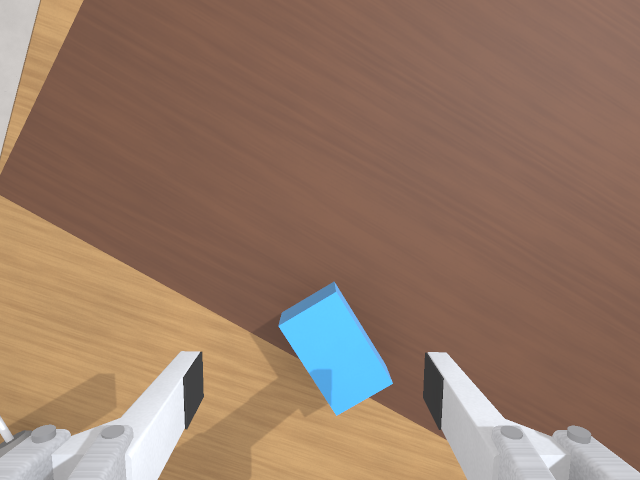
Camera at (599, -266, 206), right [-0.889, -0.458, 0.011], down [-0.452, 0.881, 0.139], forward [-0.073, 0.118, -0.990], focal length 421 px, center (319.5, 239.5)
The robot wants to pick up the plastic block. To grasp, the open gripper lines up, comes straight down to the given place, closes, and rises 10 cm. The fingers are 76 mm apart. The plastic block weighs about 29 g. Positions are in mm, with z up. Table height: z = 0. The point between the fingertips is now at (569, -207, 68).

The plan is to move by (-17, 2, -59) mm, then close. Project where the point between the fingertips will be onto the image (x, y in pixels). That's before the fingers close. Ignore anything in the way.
(343, 337)

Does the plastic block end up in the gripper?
Yes.

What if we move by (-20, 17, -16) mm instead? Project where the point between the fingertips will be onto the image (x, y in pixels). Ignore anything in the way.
(338, 414)

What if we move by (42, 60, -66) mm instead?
(187, 379)

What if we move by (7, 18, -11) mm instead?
(276, 392)

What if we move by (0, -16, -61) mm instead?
(329, 288)

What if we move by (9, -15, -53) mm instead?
(311, 286)

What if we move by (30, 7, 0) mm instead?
(226, 355)

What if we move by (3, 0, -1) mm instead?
(305, 368)

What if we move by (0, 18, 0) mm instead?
(290, 417)
